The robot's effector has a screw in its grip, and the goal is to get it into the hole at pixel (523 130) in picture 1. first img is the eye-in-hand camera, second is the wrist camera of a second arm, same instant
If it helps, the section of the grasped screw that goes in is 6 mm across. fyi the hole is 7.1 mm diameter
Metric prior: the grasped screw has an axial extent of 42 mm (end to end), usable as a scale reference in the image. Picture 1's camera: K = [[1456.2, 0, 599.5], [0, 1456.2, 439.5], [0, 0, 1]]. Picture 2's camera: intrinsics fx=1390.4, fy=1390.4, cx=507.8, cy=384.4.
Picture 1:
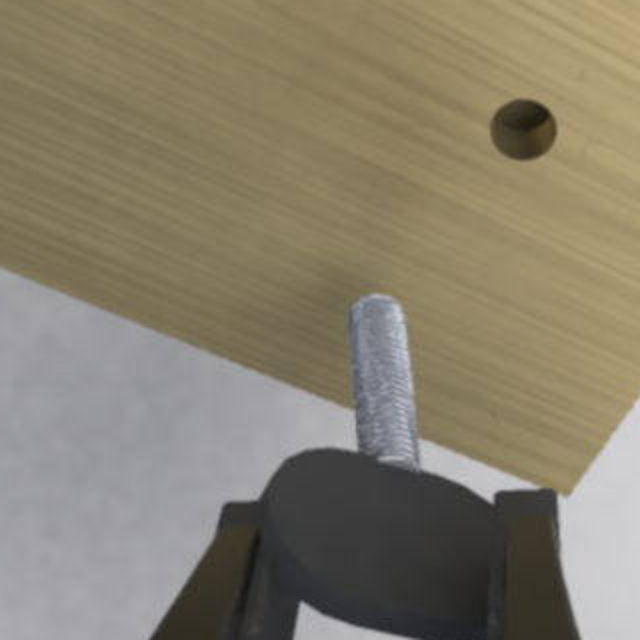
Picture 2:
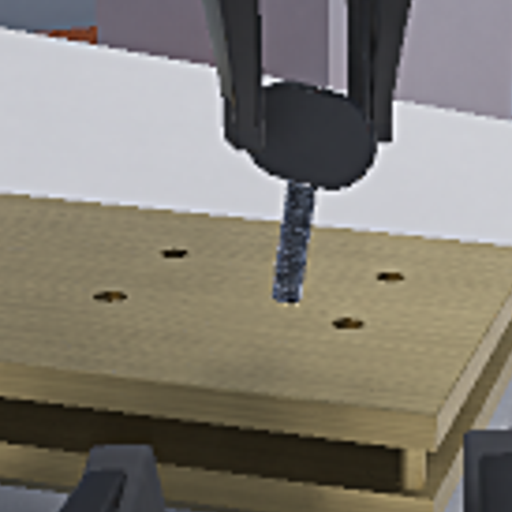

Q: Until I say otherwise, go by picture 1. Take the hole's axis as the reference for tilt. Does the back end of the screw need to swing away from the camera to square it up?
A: No

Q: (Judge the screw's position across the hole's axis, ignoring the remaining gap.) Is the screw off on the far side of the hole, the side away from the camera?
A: Yes

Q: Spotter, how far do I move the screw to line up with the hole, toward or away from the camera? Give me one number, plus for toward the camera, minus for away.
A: +17 mm

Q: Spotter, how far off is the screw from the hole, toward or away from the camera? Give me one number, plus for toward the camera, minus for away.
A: -17 mm

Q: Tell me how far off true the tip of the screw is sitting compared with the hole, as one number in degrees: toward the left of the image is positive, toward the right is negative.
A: 6.9°

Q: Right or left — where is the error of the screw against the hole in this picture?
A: Left

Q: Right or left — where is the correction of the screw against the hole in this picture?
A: Right
